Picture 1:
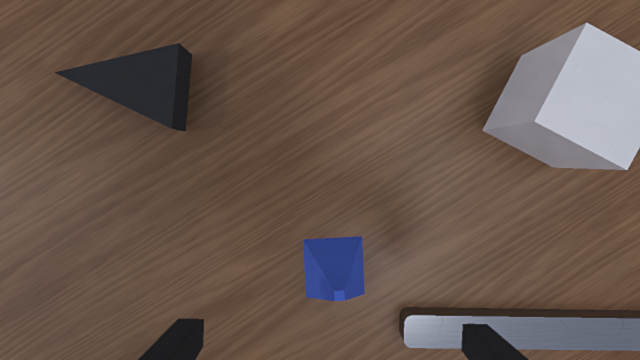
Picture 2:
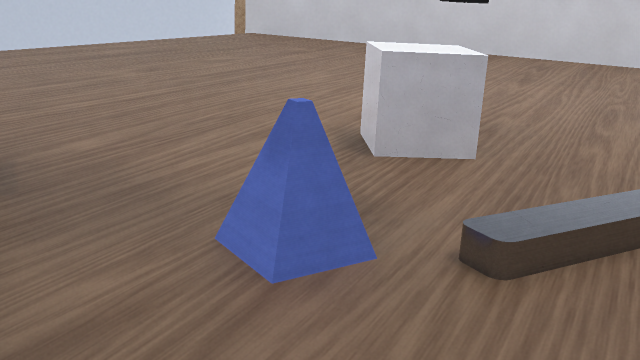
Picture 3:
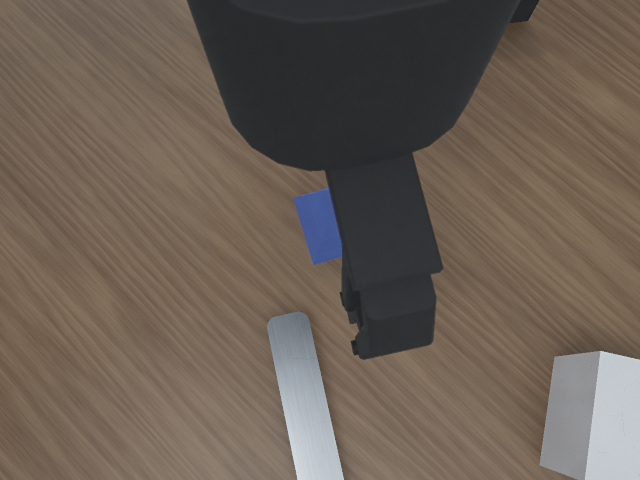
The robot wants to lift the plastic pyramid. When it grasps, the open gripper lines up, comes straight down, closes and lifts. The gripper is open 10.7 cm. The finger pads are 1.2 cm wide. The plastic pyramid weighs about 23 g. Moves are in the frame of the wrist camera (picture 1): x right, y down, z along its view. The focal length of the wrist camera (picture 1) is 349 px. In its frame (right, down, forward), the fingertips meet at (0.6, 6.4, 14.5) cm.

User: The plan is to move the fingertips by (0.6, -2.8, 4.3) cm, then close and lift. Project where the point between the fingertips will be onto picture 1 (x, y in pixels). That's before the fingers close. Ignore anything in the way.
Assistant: (341, 246)

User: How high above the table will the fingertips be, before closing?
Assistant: 3.3 cm

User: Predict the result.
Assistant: The fingers miss it, and close on air.

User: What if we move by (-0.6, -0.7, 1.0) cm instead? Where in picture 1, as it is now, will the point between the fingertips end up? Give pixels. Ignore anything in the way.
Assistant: (319, 309)

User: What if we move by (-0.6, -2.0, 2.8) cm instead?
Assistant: (320, 269)

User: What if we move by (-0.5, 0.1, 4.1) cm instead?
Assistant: (321, 302)

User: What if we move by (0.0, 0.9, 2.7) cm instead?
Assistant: (331, 328)
